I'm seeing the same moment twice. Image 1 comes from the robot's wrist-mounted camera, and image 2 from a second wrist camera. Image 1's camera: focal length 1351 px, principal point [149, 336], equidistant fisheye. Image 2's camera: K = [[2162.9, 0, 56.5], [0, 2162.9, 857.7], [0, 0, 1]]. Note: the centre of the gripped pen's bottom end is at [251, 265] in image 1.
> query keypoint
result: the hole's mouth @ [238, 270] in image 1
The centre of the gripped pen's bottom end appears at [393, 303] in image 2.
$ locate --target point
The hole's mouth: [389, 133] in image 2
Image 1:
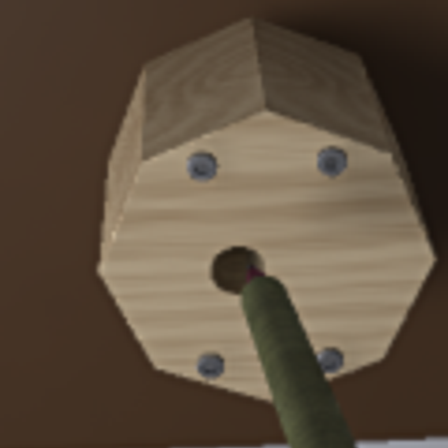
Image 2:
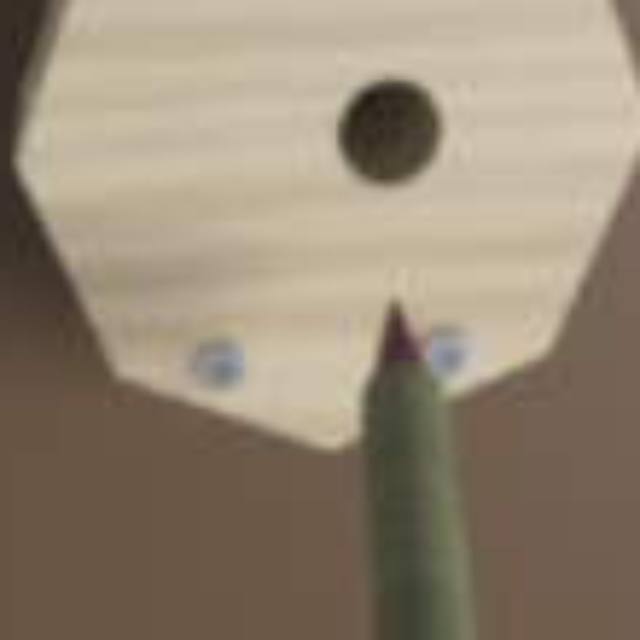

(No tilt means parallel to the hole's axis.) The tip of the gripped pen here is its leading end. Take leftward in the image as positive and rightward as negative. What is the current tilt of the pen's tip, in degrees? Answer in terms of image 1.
5°
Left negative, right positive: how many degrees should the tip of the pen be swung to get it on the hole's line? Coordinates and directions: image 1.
5°
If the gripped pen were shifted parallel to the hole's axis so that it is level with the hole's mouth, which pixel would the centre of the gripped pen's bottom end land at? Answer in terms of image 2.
[370, 256]
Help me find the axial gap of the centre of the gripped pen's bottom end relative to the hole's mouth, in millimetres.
19.5 mm
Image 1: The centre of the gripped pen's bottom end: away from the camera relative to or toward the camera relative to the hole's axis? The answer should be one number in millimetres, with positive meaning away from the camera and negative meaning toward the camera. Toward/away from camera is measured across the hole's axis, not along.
-12.6
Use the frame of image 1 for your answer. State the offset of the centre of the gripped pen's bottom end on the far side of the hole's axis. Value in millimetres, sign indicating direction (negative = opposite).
-12.6
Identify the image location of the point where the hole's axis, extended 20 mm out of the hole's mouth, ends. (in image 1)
[242, 326]
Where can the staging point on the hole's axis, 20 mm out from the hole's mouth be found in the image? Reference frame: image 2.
[415, 172]
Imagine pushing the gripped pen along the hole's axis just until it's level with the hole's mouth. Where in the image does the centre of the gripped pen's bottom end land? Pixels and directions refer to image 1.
[245, 213]
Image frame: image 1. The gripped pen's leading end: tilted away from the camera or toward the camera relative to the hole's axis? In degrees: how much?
away, 13°
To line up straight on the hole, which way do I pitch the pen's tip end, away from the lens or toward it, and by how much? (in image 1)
Toward the lens, 13°
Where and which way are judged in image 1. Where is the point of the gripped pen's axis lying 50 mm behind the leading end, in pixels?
[291, 367]
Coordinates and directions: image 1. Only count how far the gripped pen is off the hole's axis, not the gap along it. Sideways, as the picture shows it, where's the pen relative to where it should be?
Too far right
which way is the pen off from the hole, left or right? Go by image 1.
right
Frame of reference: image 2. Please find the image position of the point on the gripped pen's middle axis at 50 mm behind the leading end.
[421, 598]
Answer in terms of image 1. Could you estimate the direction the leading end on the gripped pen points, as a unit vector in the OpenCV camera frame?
[-0.05, -0.34, 0.94]
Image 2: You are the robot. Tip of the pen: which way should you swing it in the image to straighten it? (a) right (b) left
b
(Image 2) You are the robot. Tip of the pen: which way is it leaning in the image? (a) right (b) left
a
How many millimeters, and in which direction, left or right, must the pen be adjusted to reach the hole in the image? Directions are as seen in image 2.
1.1 mm, right
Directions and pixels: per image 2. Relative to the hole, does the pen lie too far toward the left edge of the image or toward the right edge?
It lies too far toward the left edge.
